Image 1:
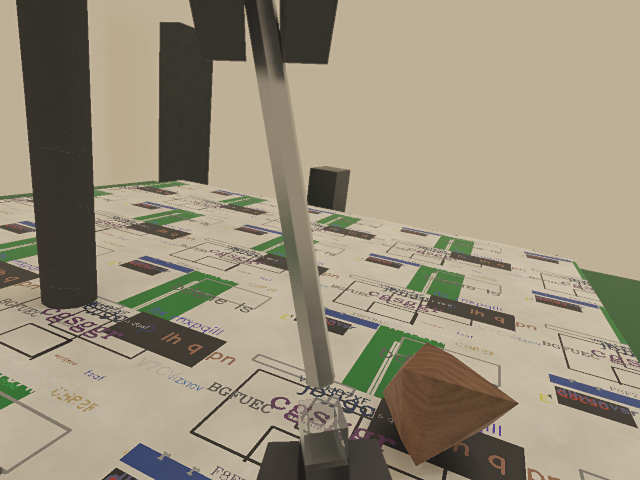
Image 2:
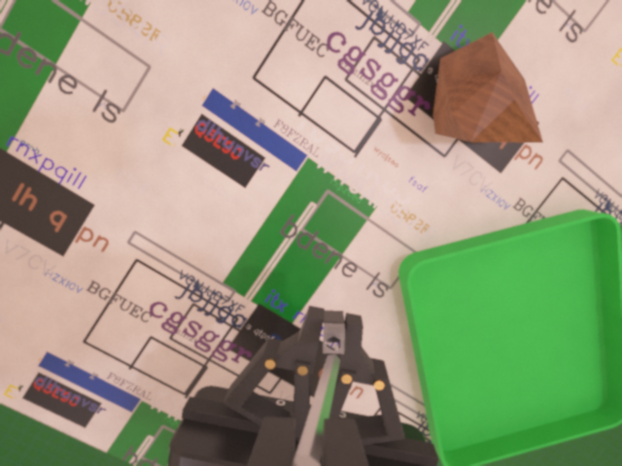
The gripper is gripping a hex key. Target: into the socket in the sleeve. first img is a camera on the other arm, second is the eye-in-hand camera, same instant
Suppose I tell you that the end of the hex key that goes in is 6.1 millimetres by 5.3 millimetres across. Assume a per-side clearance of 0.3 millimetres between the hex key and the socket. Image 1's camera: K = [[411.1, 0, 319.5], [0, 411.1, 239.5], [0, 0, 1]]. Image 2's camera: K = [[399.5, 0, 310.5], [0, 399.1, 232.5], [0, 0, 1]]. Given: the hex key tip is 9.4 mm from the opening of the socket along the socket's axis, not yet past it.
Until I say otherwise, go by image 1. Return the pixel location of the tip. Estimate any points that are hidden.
[321, 382]

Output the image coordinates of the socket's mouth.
[321, 412]

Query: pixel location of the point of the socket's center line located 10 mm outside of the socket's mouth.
[320, 371]

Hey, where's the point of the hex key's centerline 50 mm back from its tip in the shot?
[280, 131]

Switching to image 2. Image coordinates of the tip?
[332, 361]

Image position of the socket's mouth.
[333, 343]

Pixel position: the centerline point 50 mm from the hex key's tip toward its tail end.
[319, 413]

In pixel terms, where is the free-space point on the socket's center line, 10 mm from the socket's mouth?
[333, 355]

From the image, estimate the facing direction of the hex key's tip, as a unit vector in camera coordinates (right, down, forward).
[0.13, 0.03, 0.99]

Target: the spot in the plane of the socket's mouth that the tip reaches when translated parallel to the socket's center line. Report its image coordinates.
[332, 349]

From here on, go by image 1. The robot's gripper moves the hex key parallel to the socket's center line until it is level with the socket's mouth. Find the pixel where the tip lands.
[322, 421]

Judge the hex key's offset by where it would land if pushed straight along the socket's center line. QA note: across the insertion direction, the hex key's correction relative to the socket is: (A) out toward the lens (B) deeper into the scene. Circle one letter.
B

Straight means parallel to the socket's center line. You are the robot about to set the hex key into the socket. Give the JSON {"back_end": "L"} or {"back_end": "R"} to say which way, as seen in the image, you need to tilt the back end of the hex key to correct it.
{"back_end": "R"}

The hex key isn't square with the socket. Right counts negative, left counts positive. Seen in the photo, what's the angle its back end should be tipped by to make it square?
-7.4°

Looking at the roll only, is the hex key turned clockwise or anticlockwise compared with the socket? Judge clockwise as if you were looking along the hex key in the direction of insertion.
clockwise

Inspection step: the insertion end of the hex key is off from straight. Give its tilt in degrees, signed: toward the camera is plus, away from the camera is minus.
13.3°

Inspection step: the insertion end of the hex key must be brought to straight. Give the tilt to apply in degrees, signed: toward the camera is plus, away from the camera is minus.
-13.3°

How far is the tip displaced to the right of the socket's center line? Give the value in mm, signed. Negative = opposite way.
0.1
